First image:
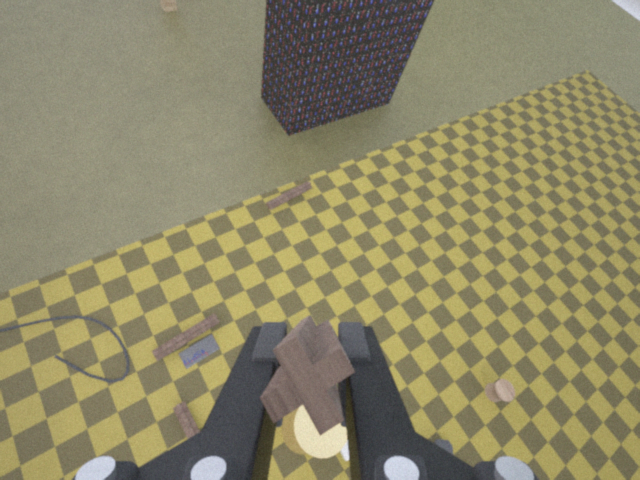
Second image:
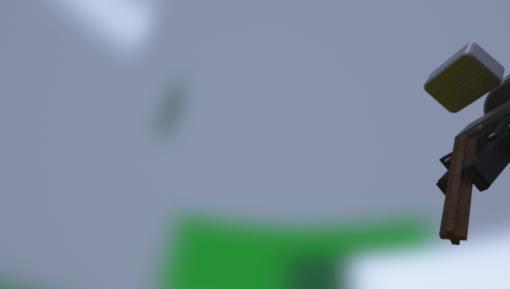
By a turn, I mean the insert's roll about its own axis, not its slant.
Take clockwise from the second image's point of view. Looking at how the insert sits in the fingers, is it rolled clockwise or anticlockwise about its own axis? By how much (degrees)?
31° clockwise
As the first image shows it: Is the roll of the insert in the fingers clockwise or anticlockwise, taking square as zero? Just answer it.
anticlockwise
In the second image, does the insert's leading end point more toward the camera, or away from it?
toward
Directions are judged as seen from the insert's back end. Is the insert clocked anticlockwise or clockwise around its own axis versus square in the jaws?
anticlockwise
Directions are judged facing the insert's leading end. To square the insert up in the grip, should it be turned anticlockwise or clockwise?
anticlockwise
